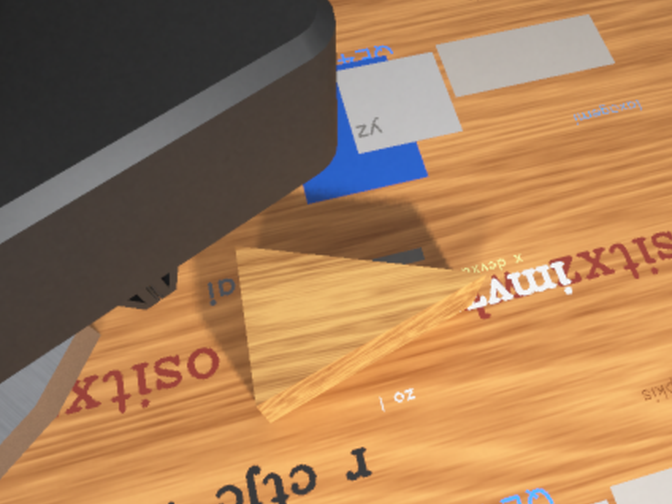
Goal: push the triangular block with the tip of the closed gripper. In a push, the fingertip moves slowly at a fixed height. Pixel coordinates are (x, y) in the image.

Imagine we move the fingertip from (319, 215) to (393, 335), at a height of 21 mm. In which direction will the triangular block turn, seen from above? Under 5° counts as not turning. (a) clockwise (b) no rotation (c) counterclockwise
a

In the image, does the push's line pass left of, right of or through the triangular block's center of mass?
Right of it
